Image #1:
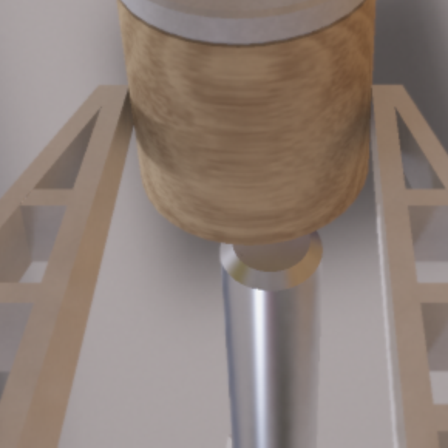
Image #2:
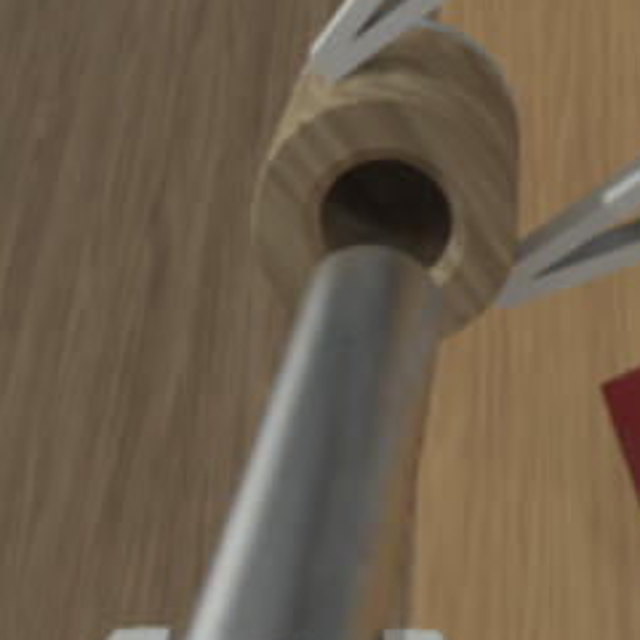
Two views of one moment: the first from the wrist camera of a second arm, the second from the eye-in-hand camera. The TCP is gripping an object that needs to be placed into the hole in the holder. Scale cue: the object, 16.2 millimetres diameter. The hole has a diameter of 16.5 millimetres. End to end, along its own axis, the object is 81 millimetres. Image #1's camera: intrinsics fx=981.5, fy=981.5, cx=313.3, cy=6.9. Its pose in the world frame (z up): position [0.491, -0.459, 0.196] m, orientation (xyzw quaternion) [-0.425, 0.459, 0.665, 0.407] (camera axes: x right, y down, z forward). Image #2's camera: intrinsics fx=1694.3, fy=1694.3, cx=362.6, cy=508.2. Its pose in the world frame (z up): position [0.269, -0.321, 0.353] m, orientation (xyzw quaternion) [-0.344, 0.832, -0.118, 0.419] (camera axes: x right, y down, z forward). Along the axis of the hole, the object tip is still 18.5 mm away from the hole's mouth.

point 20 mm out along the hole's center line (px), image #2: [371, 292]
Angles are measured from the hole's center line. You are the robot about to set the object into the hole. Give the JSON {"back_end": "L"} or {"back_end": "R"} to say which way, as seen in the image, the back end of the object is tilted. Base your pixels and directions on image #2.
{"back_end": "L"}
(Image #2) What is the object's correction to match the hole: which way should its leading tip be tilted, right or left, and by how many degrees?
Left, 2 degrees
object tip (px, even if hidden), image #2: [373, 305]
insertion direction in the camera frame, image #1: [0.00, -0.82, -0.57]
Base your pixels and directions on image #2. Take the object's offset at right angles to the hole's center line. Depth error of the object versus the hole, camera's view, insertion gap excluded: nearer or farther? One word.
farther
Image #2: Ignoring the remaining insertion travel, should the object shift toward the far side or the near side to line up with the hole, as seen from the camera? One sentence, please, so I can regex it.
It should shift toward the near side.
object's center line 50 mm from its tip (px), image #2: [315, 532]
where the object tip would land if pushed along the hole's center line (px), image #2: [384, 245]
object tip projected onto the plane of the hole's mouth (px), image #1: [268, 153]
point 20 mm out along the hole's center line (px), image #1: [259, 253]
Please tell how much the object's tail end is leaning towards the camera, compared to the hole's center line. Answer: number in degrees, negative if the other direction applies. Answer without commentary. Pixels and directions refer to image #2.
0
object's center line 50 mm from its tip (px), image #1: [274, 419]
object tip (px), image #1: [271, 240]
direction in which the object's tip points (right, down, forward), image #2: [0.11, -0.50, 0.86]
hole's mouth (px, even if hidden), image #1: [255, 160]
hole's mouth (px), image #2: [384, 228]
